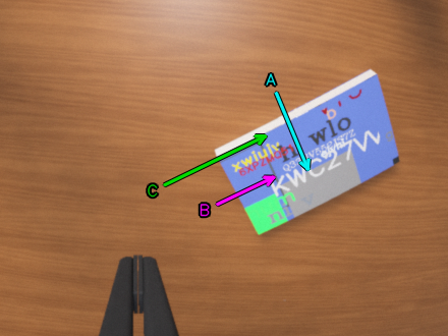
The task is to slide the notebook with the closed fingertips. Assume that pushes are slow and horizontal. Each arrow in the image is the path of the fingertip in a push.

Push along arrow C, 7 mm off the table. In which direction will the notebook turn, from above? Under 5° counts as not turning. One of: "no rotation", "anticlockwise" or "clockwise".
clockwise
